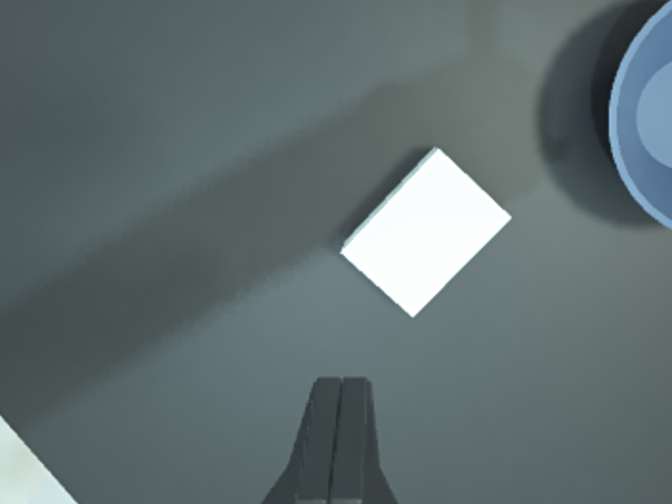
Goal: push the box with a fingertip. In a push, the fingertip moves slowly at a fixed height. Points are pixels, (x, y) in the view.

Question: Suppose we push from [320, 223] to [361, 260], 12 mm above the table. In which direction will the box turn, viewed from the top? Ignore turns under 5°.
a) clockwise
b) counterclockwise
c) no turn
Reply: b
